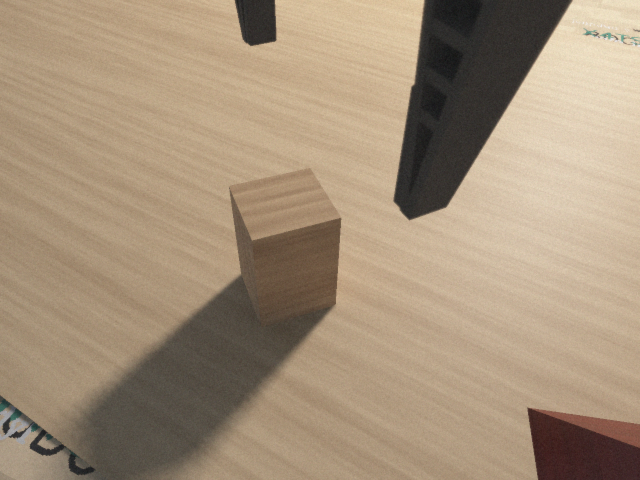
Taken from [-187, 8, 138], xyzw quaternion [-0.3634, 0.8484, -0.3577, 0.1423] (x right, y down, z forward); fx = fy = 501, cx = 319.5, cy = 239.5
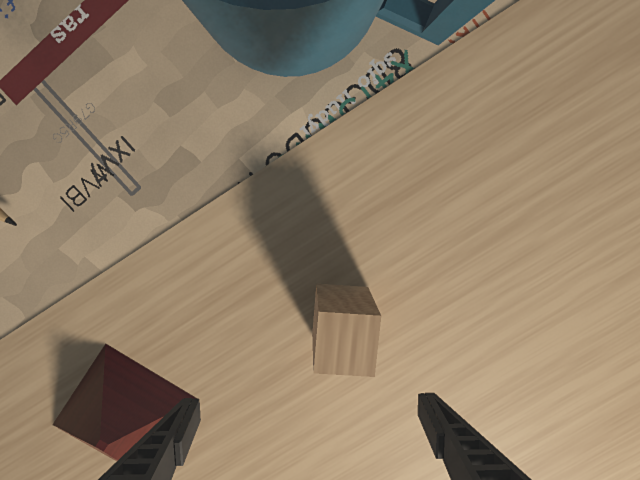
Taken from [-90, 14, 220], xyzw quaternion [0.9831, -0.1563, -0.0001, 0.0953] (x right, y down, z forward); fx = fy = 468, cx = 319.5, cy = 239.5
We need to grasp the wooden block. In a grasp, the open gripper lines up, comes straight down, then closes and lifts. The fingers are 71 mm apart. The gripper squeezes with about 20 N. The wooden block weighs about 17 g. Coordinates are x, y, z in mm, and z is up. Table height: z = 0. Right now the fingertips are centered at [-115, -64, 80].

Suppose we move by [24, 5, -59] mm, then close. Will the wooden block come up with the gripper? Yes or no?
Yes

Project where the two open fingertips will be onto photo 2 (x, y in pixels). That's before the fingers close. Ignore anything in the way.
[275, 311] and [434, 308]
